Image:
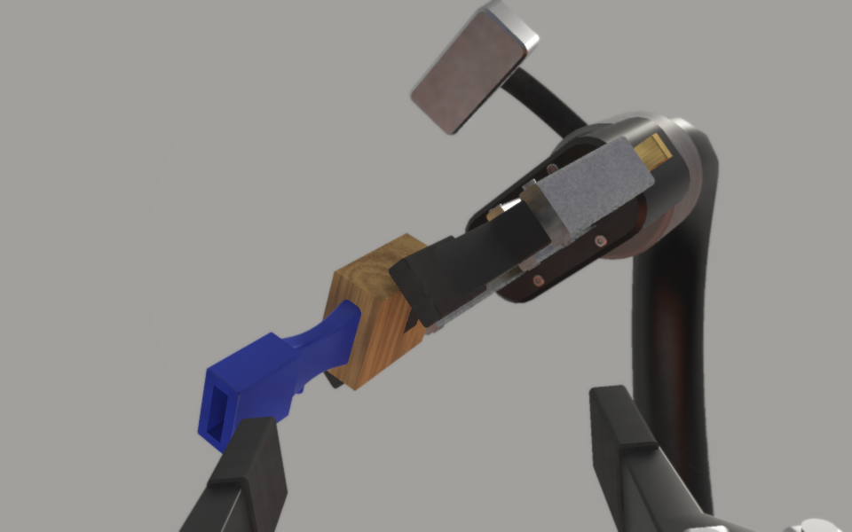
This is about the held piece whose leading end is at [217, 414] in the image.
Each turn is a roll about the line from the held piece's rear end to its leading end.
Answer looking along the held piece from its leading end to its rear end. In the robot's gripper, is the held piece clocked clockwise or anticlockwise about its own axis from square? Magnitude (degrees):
Anticlockwise, 29 degrees

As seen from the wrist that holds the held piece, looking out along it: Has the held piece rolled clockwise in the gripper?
Yes

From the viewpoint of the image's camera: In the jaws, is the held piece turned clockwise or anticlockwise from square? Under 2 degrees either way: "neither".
Anticlockwise

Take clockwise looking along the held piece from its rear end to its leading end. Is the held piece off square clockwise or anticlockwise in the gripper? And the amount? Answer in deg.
Clockwise, 29 degrees
